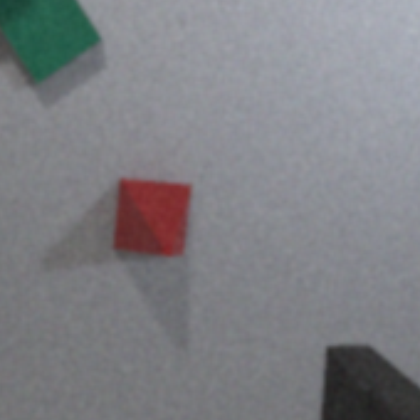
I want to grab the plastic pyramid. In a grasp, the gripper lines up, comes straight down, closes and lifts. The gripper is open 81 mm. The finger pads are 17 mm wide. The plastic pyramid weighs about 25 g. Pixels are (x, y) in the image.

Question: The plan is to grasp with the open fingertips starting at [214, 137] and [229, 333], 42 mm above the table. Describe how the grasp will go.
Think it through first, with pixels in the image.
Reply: Way in: clear.
Between the pads: nothing. They close 7 mm to the side of it.
Answer: The fingers miss it, and close on air.
